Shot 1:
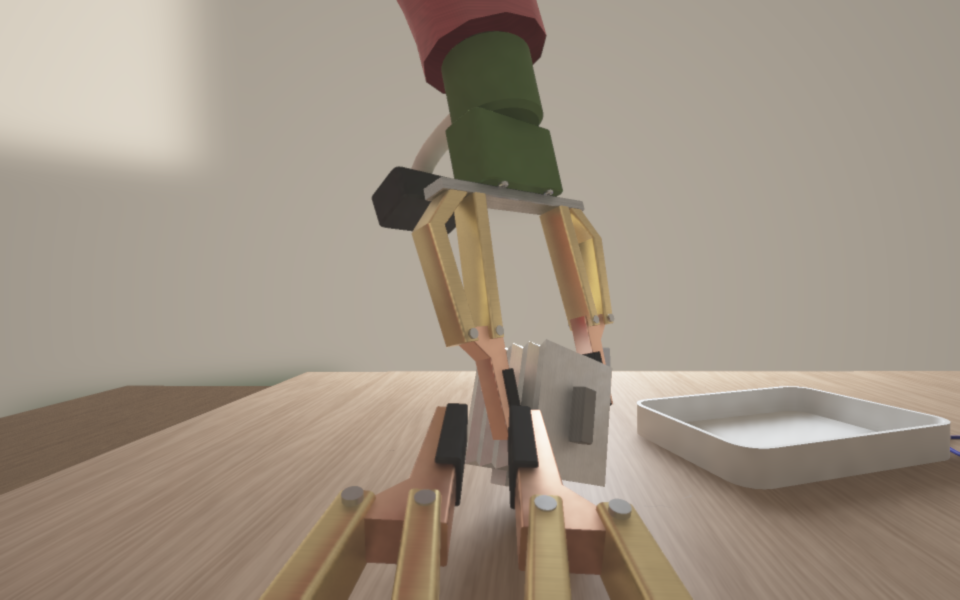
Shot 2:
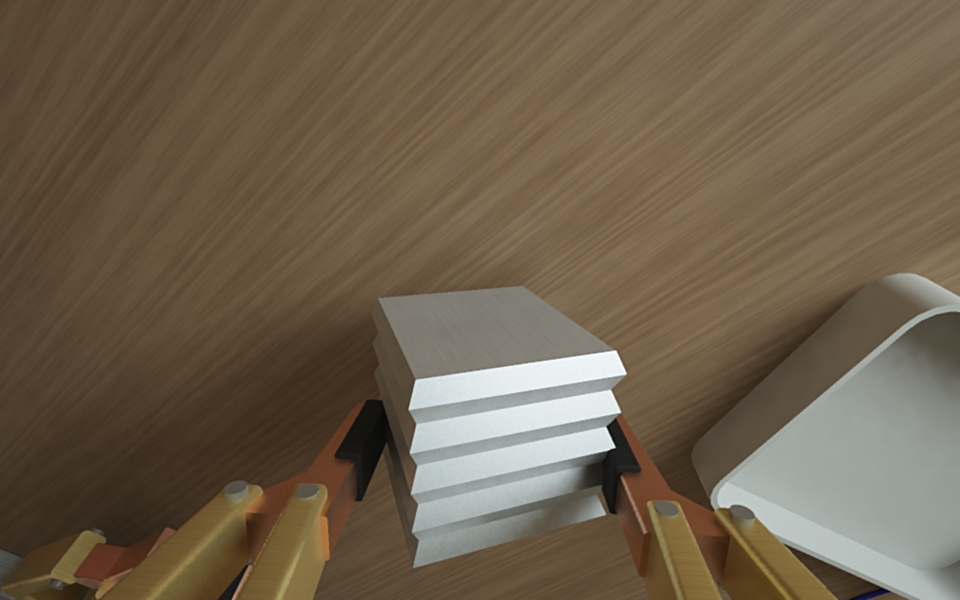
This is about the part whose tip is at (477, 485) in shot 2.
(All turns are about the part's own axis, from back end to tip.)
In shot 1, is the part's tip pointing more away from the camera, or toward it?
toward
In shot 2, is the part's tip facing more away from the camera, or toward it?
away
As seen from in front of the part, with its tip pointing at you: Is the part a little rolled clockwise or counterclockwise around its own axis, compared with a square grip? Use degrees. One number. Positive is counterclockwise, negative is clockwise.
-21.9
